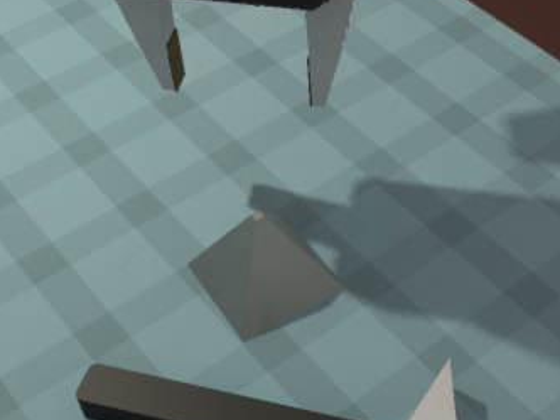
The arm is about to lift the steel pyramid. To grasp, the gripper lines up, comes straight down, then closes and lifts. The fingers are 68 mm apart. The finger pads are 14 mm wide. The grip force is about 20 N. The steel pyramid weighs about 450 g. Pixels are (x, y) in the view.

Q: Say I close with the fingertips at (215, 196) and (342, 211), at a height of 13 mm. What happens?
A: The fingers miss it, and close on air.
